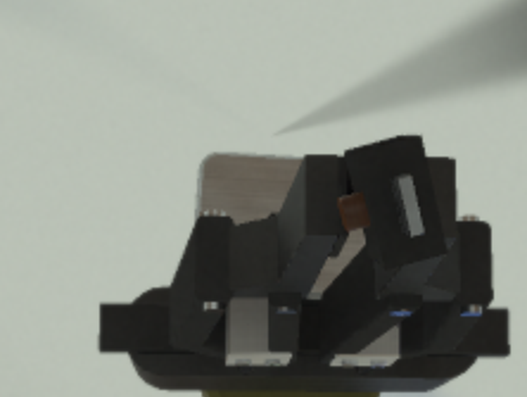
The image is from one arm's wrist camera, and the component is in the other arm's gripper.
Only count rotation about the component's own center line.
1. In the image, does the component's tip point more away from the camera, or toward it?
toward
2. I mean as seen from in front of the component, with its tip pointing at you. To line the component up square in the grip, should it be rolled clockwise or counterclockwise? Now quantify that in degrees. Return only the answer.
clockwise, 16°
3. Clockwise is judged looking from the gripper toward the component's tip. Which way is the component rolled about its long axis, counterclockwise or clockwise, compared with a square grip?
clockwise
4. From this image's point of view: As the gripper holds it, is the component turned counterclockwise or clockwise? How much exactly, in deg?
counterclockwise, 16°
